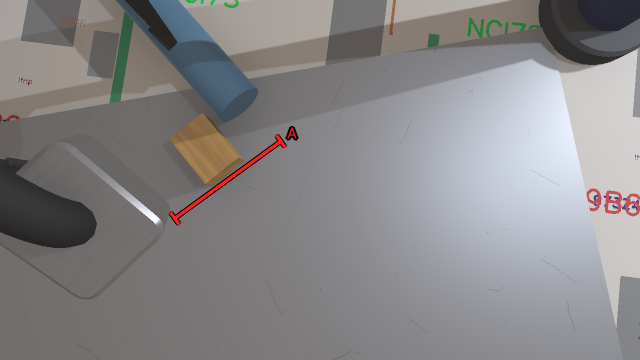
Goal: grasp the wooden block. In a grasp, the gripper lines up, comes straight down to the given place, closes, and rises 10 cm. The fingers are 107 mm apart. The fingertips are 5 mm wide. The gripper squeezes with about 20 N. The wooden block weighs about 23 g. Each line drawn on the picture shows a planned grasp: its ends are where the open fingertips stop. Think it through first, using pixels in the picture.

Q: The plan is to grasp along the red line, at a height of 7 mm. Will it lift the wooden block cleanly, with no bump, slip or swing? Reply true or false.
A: Open fingertips: (174, 218) and (280, 141)
Way in: clear.
Between the pads: nothing. They close 2 mm to the side of it.
Answer: false
